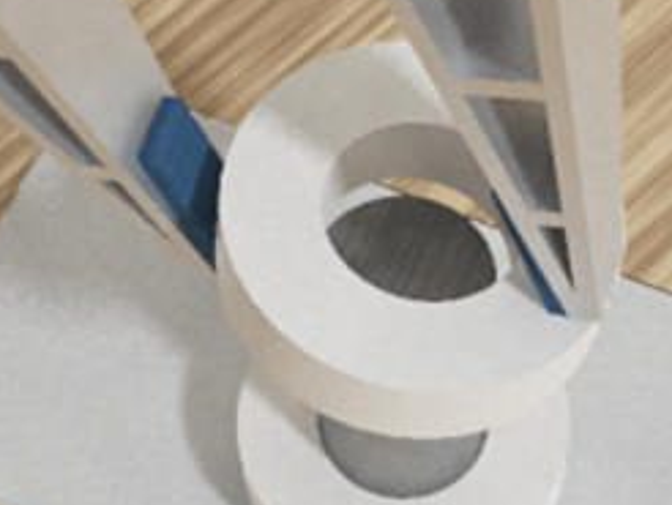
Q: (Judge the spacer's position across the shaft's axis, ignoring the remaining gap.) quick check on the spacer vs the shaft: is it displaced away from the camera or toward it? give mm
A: toward the camera, 1.4 mm
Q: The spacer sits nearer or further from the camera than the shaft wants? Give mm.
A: Nearer, 1.4 mm.
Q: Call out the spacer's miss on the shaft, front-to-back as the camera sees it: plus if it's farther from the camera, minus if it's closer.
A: -1.4 mm
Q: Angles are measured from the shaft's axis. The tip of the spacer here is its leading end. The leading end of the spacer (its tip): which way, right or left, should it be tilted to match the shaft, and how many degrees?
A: Right, 8°
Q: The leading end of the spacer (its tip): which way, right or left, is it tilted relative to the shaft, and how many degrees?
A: Left, 8°
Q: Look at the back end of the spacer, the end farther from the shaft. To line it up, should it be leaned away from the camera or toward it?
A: Toward it
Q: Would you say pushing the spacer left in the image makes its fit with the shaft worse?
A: No
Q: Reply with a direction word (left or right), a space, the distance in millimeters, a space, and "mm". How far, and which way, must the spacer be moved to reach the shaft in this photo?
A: left 0.9 mm
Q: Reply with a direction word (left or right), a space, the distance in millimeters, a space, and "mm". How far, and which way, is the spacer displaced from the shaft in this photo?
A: right 0.9 mm
